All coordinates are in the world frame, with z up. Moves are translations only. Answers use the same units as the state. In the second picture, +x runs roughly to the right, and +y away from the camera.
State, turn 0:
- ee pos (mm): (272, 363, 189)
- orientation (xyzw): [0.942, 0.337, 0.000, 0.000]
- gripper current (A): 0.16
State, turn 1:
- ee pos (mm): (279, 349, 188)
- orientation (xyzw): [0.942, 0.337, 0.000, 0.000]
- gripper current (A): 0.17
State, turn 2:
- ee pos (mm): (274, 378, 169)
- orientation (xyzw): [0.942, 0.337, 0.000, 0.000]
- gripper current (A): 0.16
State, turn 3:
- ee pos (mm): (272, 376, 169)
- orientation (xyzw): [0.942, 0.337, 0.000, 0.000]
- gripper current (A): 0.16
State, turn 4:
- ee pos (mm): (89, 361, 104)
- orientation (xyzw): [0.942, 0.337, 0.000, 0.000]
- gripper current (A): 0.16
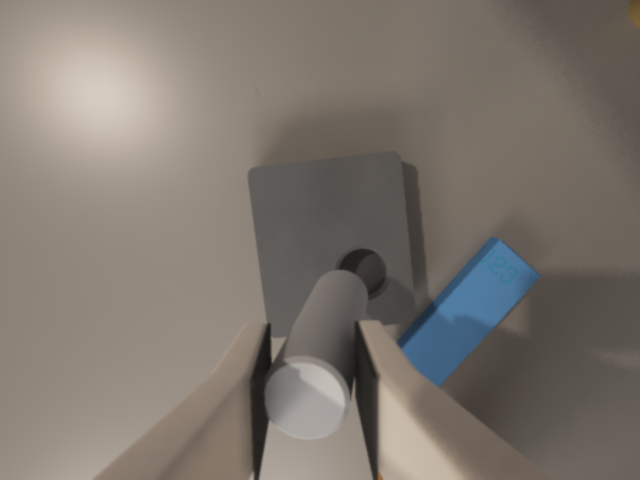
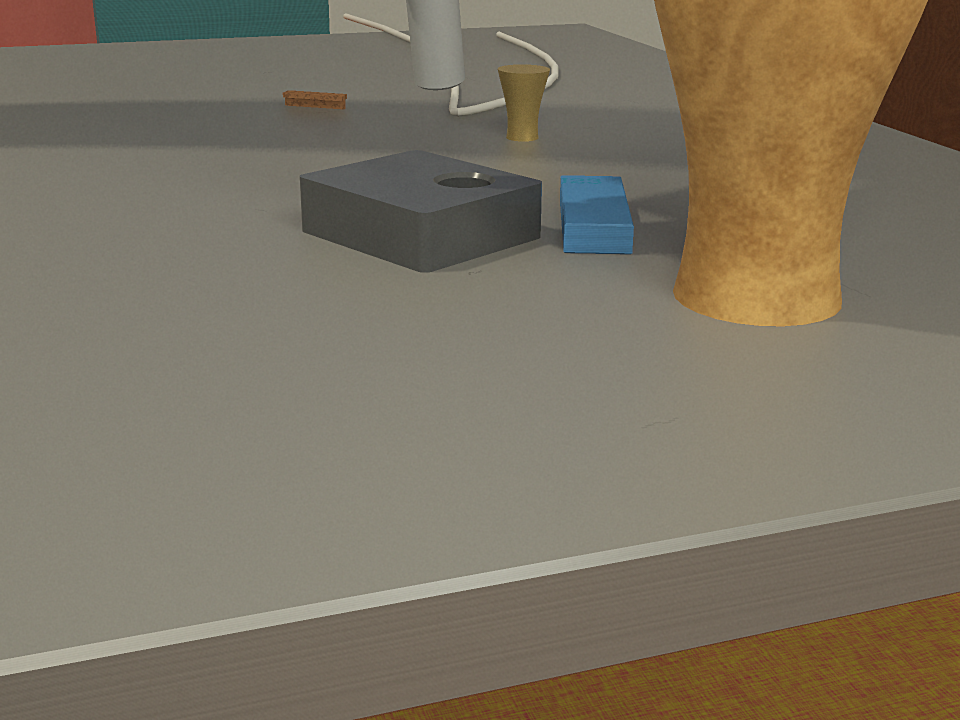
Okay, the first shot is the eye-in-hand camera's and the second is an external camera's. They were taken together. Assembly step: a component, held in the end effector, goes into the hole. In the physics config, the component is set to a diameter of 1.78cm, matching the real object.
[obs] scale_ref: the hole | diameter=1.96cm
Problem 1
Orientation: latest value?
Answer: [0.942, 0.337, 0.000, 0.000]
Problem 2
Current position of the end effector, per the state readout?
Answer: (89, 361, 104)
